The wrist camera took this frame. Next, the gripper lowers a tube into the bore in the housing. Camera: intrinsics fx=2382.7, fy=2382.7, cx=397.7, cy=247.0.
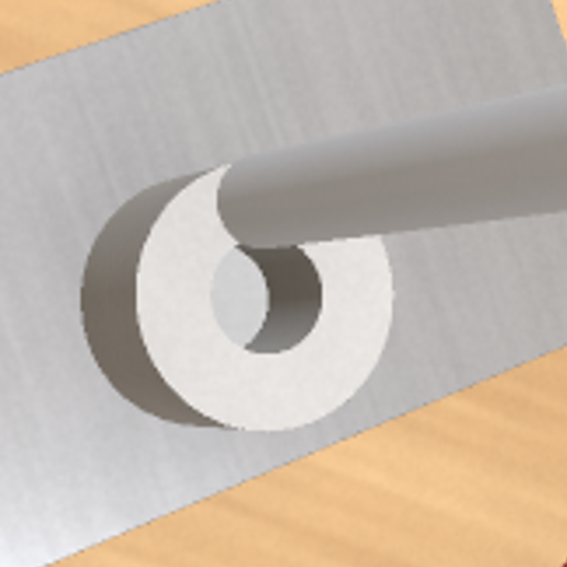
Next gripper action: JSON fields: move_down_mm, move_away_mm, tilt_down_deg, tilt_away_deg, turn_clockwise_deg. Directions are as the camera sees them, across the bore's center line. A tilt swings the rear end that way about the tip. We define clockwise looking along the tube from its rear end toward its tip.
{"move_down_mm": 8.4, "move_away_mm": 1.6, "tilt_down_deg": 0, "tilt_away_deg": -3, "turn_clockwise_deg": 0}

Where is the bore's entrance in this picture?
(267,295)

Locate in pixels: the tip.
(261,201)

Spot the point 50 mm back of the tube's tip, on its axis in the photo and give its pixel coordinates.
(530,154)

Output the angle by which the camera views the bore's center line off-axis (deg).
19°

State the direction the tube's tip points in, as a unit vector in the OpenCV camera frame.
[-0.42, 0.05, 0.90]

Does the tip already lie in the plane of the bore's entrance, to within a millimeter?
no

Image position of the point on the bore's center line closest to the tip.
(291,292)

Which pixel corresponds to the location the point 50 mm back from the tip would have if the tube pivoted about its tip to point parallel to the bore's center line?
(499,154)

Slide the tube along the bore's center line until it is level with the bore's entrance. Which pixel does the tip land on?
(238,205)
